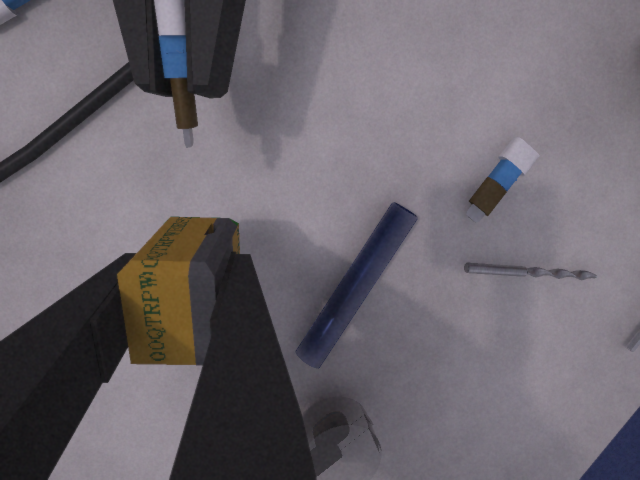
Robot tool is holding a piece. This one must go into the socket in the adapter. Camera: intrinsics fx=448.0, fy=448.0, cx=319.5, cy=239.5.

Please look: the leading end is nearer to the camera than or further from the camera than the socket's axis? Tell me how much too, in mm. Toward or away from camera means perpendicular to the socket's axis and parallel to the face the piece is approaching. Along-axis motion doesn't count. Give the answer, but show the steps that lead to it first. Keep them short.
Leading end at (190, 146), socket at (211, 229)
Gap along the axis ≈ 20.7 mm
Pushed straight in, it lands at (195, 218)
Its miss has a component of 11.8 px further from the camera
Scale that way ≈ 1.2 px/mm
Offset = 11.8 / 1.2 = 9.8 mm
Answer: Further, 9.8 mm

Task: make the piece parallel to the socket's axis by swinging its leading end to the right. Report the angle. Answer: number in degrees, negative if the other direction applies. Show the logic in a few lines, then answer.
Leading end at (190, 146)
30 mm back along its center line: (174, 23)
If it were straight, that would be at (180, 23)
The difference has a component of 6.1 px to the left
At about 4.25 px/mm, that's 6.1 / 4.25 = 1.4 mm
Its back end leans asin(1.4 / 30) = 3° that way, so its leading end points to the right
Answer: -3

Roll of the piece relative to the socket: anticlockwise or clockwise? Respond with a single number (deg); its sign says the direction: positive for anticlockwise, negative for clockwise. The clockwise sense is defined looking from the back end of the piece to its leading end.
5

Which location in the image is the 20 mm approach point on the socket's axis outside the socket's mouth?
(207, 155)

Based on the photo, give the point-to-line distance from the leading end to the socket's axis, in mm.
10.7 mm
